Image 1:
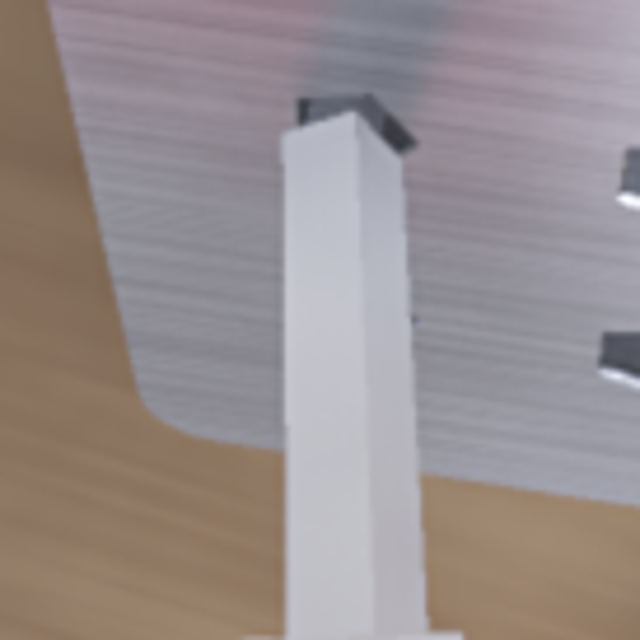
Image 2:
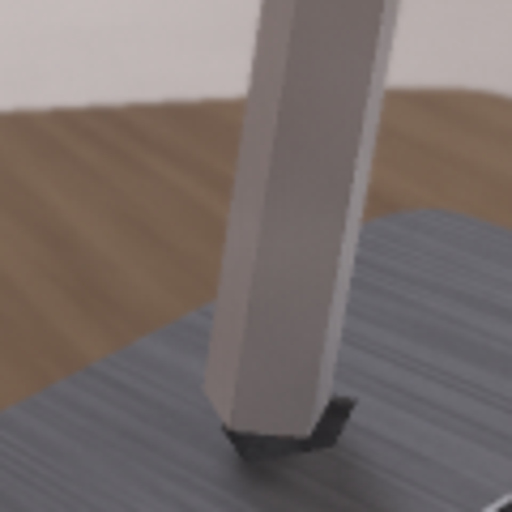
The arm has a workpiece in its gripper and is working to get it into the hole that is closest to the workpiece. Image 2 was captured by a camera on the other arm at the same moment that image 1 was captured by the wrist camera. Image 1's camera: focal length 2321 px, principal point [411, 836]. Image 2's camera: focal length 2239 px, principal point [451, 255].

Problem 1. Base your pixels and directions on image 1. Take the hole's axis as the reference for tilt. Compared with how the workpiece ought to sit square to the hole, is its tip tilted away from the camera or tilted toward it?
Away from the camera
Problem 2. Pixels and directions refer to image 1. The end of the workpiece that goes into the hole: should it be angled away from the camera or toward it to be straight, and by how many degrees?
Toward the camera, 18°
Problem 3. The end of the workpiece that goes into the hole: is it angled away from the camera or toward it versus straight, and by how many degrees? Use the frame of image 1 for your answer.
Away from the camera, 18°
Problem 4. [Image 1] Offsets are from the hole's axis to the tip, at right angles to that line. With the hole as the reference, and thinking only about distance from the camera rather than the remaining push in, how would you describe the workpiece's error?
Further from the camera than the target
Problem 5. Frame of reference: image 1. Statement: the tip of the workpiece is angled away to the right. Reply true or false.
false
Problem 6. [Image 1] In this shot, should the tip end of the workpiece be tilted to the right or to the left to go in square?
It should be tilted to the right.
